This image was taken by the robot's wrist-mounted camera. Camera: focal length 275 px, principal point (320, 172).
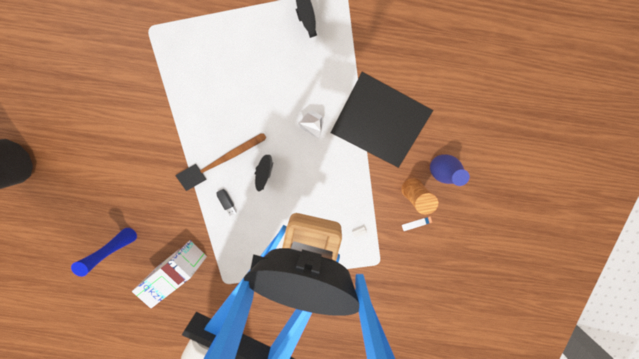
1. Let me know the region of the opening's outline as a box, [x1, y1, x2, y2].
[289, 229, 328, 258]
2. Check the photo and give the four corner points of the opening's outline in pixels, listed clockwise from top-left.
(294, 229), (328, 236), (322, 258), (289, 251)
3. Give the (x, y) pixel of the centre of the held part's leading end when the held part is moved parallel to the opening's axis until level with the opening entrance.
(312, 235)
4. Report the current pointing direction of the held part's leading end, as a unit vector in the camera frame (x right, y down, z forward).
[0.09, -0.25, 0.97]
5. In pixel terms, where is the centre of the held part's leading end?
(310, 258)
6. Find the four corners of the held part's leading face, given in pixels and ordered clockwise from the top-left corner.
(294, 241), (331, 251), (325, 274), (289, 264)
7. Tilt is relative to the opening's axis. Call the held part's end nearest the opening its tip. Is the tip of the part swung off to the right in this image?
Yes.
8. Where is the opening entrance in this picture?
(309, 244)
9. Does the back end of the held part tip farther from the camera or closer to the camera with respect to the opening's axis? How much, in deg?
0°
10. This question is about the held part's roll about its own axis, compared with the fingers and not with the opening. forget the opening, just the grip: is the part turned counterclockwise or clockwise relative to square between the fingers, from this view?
clockwise
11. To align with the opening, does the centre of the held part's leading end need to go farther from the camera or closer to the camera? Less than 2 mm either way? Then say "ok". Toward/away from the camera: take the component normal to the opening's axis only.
farther
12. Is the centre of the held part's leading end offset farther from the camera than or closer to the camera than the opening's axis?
closer
